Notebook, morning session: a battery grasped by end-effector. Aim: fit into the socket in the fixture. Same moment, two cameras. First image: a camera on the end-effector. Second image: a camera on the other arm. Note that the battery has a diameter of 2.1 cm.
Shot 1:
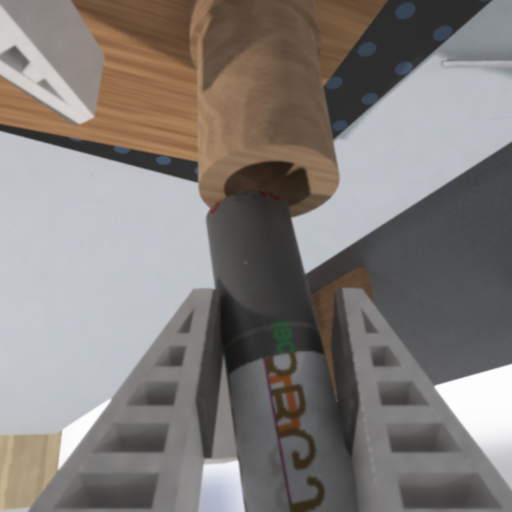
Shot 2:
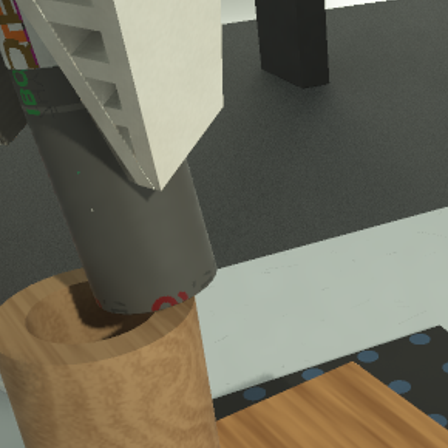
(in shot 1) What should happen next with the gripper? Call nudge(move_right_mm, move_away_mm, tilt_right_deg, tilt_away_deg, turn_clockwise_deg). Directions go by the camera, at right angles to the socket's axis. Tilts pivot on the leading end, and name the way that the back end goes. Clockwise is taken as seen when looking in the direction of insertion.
nudge(6.0, -9.6, -6, 3, 0)
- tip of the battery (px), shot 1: [247, 214]
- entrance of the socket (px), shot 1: [269, 187]
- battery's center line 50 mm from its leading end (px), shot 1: [287, 425]
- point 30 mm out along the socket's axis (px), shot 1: [281, 310]
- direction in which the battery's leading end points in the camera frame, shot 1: [-0.19, -0.81, 0.55]
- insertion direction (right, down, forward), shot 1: [-0.09, -0.85, 0.51]
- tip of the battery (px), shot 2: [157, 283]
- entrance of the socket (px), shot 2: [93, 308]
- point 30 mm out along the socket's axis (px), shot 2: [49, 131]
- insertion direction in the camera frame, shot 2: [0.04, 0.84, 0.53]
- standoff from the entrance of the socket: 1 mm
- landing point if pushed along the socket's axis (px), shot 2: [158, 290]
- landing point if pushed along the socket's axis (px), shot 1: [247, 209]
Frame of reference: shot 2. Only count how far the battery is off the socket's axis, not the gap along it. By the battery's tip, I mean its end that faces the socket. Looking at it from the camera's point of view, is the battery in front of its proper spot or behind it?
behind
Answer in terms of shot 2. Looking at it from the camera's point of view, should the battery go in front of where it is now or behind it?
front
